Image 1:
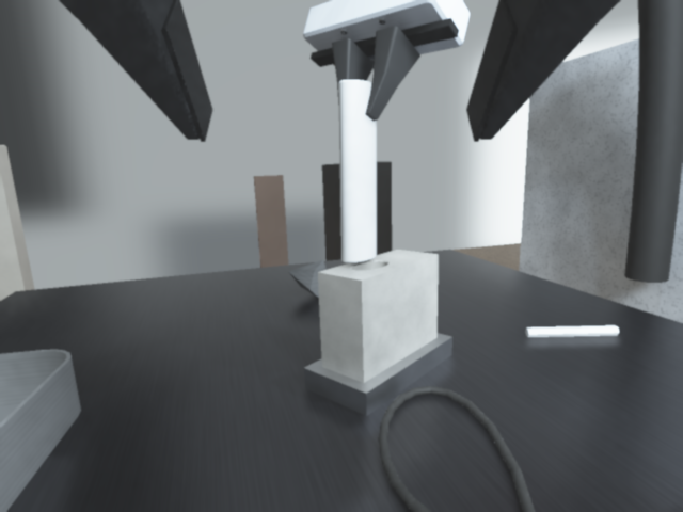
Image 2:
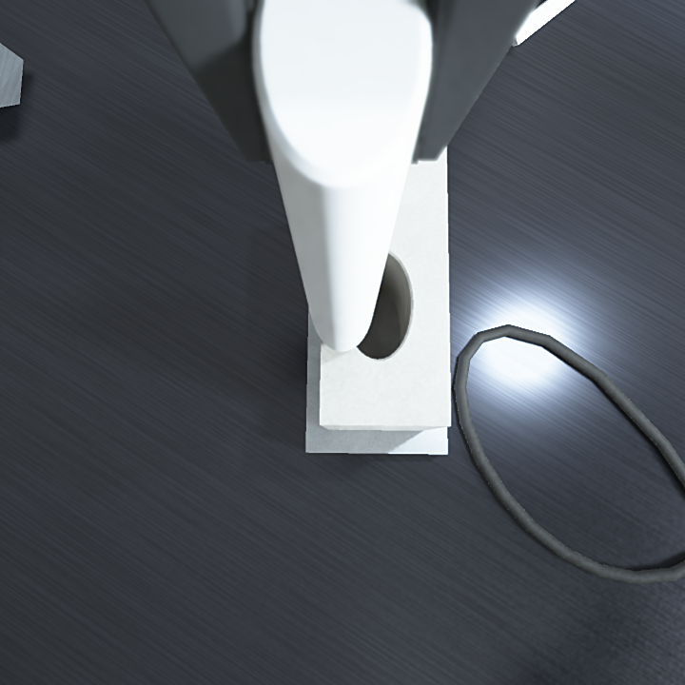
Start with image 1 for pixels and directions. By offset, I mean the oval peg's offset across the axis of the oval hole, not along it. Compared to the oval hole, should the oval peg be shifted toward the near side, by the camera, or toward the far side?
Toward the near side, 8 mm.
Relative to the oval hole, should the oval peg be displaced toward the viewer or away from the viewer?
Toward the viewer
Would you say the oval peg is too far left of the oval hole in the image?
Yes
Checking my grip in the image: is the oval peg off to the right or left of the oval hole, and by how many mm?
Left, 8 mm
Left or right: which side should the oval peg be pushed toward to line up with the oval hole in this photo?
right
